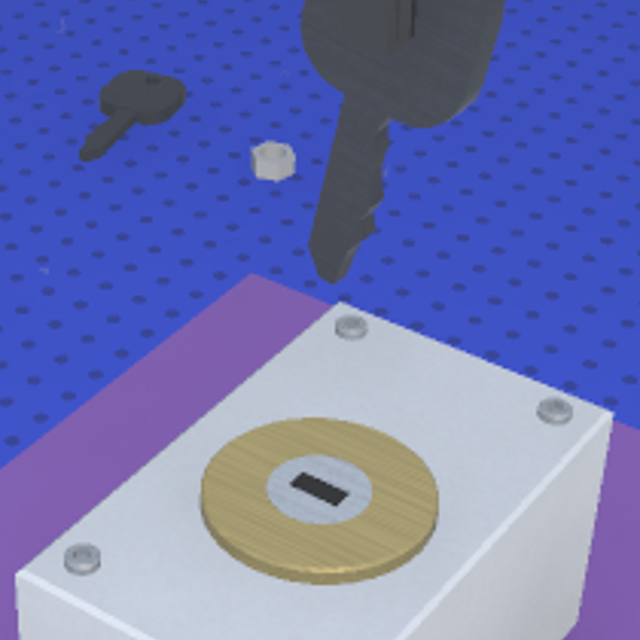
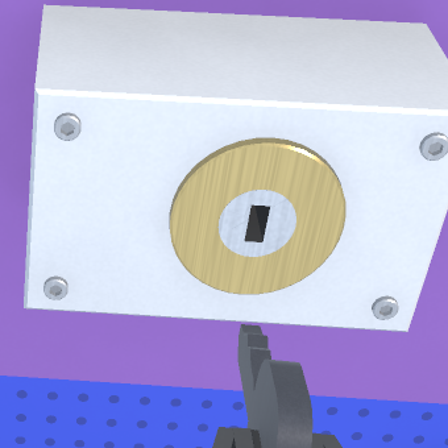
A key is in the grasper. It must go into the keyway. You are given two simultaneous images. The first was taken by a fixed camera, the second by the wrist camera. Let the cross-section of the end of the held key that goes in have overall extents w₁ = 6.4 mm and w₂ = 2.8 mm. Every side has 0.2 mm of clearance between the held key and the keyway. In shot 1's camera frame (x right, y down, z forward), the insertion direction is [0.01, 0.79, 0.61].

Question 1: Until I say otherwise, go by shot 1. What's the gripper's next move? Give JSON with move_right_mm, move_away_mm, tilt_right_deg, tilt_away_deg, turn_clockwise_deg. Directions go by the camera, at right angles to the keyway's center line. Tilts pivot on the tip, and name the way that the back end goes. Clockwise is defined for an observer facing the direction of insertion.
{"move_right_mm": 0.0, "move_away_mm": -4.3, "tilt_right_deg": -9, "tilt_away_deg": 3, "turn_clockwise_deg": -1}
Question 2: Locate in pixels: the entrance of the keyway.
(319, 489)
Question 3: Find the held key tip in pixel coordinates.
(332, 276)
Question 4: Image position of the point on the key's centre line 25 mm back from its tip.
(381, 84)
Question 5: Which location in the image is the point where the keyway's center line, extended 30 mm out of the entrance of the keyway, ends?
(332, 278)
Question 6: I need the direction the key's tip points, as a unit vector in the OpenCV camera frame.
[-0.14, 0.75, 0.65]
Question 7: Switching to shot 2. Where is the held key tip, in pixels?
(249, 330)
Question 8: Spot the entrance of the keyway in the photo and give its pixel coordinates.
(257, 223)
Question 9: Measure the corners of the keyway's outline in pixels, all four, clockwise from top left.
(251, 204), (270, 206), (262, 242), (244, 241)
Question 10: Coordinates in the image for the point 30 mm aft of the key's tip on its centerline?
(270, 439)
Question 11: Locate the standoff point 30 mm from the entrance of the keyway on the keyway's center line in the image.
(280, 330)
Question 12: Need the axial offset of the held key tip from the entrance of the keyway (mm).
27.4 mm
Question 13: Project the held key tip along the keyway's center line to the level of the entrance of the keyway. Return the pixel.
(232, 234)
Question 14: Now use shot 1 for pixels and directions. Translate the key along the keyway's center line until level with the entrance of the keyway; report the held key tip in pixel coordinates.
(321, 466)
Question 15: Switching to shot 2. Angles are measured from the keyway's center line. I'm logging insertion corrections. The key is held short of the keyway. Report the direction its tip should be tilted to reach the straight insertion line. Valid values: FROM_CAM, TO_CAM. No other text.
TO_CAM
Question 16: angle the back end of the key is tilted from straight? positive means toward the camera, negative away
+9.1°
